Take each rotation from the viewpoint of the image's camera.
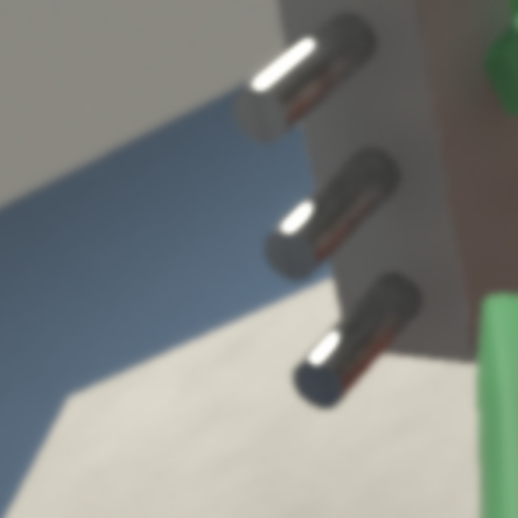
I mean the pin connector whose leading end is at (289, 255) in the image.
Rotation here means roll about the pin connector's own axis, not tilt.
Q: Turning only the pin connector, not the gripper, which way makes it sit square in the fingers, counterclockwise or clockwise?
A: Counterclockwise
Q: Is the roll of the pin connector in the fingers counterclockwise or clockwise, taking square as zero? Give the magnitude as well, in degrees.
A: Clockwise, 19.0°
